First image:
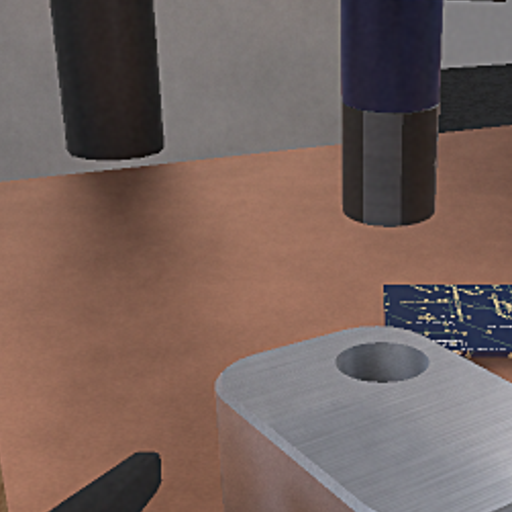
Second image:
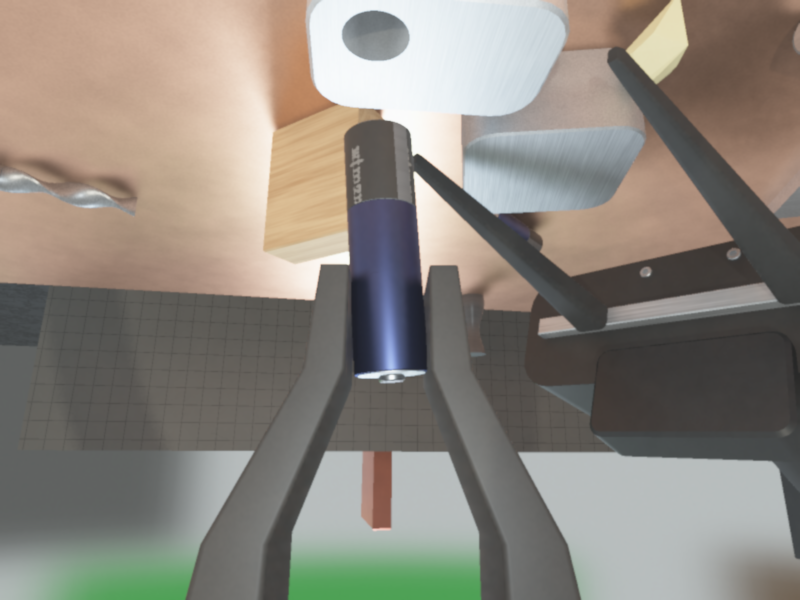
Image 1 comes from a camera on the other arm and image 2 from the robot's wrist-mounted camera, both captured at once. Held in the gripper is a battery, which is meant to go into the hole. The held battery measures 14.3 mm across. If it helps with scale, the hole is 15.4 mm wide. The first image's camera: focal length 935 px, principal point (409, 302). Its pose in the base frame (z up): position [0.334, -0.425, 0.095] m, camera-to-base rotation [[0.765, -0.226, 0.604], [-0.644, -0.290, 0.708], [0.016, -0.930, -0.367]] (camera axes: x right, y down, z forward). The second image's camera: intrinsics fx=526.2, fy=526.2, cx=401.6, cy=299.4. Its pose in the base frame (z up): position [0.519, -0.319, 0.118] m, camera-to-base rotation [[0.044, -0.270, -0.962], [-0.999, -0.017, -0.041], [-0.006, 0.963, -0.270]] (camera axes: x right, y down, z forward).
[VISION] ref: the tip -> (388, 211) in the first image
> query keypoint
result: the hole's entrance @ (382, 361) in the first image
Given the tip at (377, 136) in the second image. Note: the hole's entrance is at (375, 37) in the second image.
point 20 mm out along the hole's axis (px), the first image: (383, 244)
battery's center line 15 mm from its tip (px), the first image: (390, 114)
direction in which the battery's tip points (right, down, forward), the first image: [-0.02, 0.89, 0.45]
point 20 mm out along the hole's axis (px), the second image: (374, 114)
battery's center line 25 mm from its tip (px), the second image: (384, 249)
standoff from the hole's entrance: 25.6 mm
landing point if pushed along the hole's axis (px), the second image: (379, 36)
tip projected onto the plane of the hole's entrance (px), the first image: (387, 362)
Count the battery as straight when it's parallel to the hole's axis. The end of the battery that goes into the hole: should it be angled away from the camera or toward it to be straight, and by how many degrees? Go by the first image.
Toward the camera, 5.0°
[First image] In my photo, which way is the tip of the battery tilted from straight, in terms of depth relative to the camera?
Away from the camera
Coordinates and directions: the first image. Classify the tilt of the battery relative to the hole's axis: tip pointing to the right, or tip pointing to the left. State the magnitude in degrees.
0.3° left
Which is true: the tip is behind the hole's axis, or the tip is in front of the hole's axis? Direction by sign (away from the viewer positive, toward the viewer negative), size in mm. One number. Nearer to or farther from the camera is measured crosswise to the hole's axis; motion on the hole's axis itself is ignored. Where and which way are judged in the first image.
-0.4
